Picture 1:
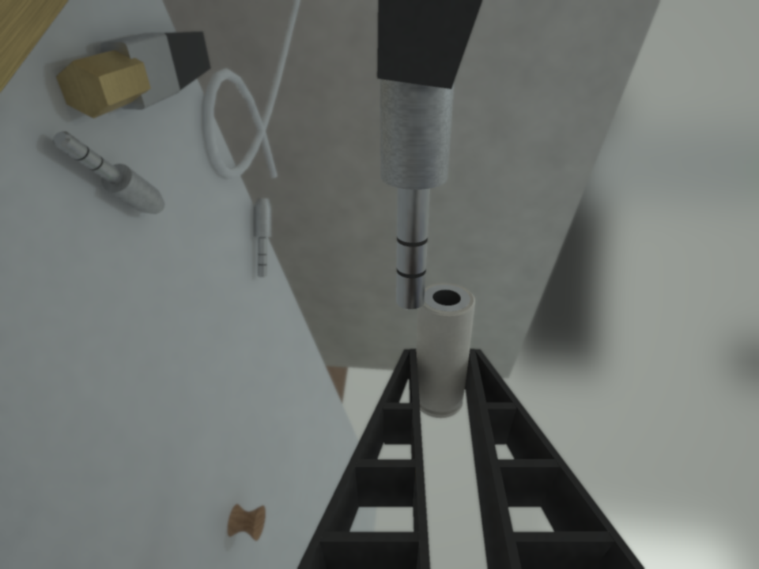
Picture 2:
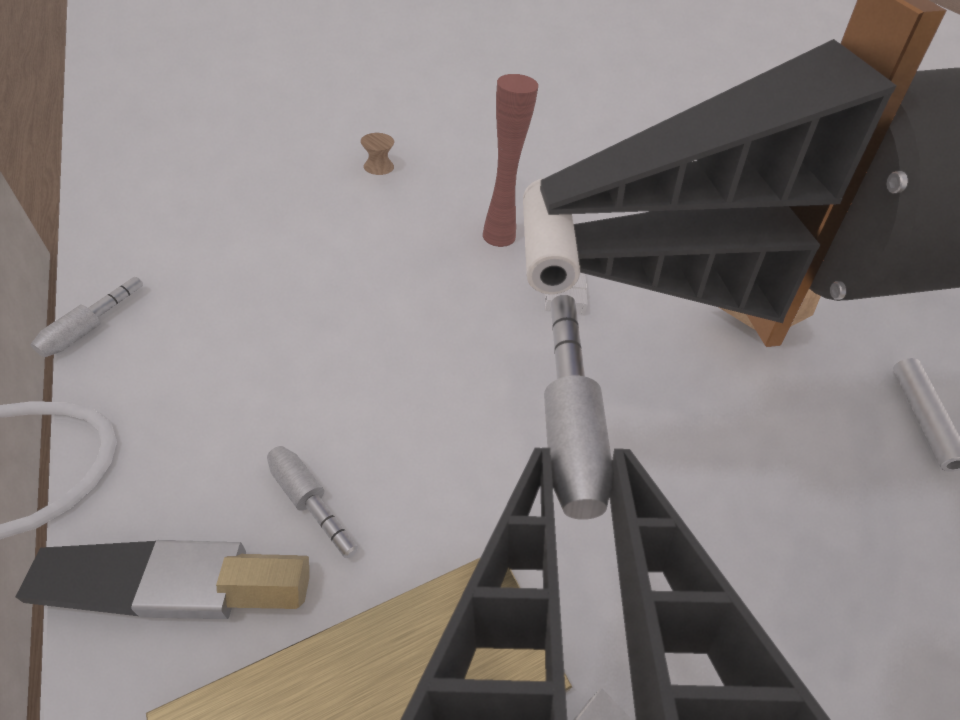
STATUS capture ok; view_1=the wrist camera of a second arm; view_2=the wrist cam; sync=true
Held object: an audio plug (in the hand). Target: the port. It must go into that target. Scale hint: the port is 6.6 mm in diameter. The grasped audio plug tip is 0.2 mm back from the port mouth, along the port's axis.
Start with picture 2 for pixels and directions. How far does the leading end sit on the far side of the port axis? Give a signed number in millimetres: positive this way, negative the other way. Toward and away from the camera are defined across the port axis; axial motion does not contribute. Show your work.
Picture 2: leading end at [562, 301], port at [553, 275]
Picture 1: leading end at [410, 304], port at [446, 297]
Let g be the gap along the axis, d the offset away from picture 2's camera, and s the offset to the right in picture 2
s ≈ 1.7 mm
In picture 2 it looks 6.8 mm out along the axis: 0.65 g + 0.76 d - 0.01 s = 6.8
In picture 1 it looks -2.2 mm out along the axis: 0.82 g - 0.16 d - 0.55 s = -2.2
Solving: g = 0.2 mm, d = 8.8 mm
So: 8.8
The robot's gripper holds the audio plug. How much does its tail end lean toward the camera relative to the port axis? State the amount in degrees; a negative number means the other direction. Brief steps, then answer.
If it were straight, the audio plug would be seen about 43° from end-on
It's seen about 43° from end-on
Its tail end leans 43 - 43 = 0°
So: 0
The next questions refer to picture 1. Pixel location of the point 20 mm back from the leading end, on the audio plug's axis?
[412, 224]
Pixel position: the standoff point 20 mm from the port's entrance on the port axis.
[453, 218]
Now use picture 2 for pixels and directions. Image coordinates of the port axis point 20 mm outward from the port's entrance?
[558, 334]
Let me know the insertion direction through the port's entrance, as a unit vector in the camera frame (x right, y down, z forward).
[0.01, -0.74, 0.67]
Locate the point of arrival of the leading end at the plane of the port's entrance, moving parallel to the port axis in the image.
[562, 301]
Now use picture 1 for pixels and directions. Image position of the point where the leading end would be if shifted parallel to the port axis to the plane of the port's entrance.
[410, 304]
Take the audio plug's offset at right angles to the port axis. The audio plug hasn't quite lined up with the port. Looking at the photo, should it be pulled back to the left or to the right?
It should be pulled back to the right.
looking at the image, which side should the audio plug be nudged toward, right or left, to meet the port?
right
